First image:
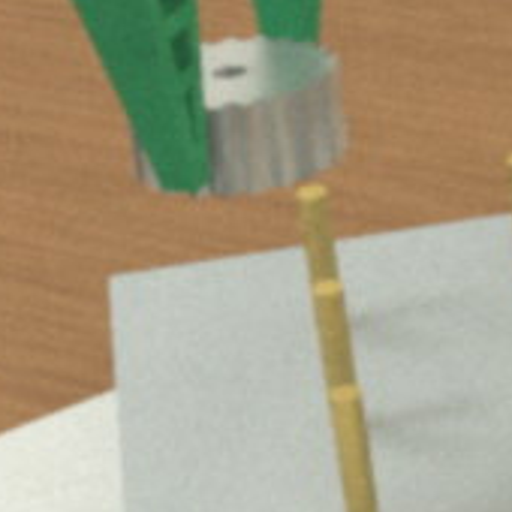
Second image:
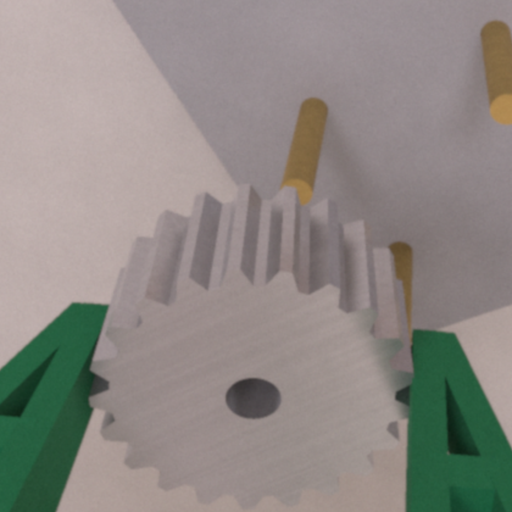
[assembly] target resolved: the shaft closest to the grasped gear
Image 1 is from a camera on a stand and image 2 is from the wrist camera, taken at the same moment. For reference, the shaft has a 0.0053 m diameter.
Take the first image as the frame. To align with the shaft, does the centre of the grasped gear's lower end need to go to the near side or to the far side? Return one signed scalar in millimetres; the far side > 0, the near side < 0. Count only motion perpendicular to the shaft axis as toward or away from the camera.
-6.9

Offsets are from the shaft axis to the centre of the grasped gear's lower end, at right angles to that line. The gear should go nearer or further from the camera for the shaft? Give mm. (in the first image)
Nearer, 6.9 mm.

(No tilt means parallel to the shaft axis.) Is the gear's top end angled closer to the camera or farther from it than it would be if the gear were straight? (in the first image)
It's angled farther from the camera.

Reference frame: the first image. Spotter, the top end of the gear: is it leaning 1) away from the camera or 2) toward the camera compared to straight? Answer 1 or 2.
1

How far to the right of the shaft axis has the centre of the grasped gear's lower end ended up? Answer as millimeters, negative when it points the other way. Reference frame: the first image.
-10.4

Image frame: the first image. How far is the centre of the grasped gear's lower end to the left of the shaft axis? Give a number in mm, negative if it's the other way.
10.4
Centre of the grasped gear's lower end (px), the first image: (240, 160)
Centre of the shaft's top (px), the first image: (344, 393)
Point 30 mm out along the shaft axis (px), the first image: (319, 224)
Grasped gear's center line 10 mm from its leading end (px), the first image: (233, 98)
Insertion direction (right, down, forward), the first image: [0.18, 0.85, 0.49]
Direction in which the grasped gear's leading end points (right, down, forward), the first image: [0.15, 0.90, 0.40]
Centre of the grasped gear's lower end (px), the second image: (261, 303)
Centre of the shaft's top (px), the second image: (296, 192)
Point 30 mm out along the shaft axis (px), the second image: (267, 325)
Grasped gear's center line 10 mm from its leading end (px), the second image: (256, 367)
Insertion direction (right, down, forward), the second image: [0.07, -0.46, 0.89]
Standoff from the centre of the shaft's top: 39.5 mm
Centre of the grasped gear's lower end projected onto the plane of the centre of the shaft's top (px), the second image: (302, 126)
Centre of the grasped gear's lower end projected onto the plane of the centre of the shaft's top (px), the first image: (275, 382)

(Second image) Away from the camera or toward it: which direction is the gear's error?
Toward the camera.
